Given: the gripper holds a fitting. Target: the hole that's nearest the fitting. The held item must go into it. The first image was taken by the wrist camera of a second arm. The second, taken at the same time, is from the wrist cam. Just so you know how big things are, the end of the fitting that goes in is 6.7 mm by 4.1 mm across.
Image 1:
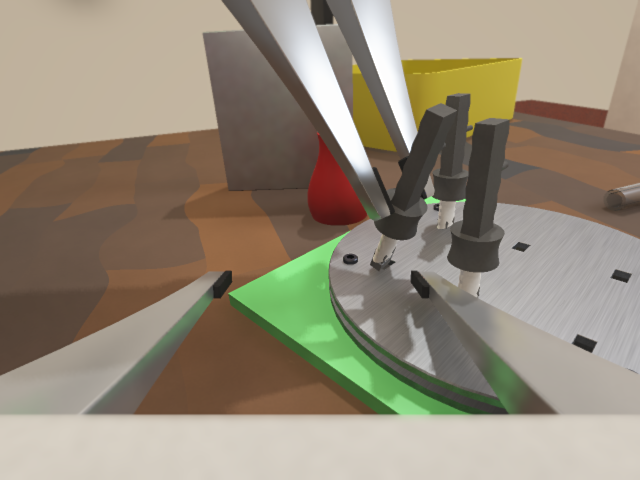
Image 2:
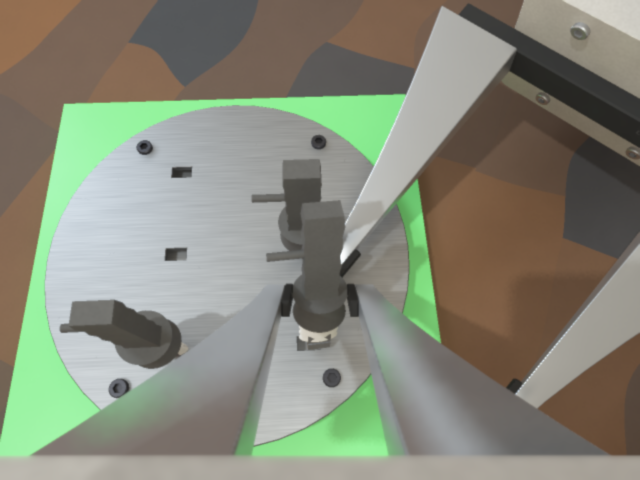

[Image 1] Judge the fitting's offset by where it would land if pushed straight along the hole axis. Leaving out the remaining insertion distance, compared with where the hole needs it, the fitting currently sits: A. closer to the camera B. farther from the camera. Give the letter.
A
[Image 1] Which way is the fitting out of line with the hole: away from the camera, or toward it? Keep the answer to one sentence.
It is out of line toward the camera.
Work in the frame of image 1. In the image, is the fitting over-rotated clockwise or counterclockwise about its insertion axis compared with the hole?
counterclockwise
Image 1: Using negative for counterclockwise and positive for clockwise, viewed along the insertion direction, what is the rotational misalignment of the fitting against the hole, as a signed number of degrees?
-5°
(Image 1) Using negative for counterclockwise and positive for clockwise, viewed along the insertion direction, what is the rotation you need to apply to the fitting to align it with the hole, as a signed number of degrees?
+5°
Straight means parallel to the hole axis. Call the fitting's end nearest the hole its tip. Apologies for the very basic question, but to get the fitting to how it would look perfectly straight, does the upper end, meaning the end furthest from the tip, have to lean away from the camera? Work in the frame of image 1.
Yes
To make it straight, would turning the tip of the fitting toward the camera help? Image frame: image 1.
Yes
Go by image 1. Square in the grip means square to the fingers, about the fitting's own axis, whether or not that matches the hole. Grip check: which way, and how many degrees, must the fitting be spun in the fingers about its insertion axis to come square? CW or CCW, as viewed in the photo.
CW 9°
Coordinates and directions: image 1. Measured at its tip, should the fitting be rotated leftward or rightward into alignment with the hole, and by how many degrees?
Rightward, 15°
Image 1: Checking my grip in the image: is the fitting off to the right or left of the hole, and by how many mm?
Left, 2.0 mm
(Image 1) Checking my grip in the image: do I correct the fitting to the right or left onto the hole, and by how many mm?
Right, 2.0 mm
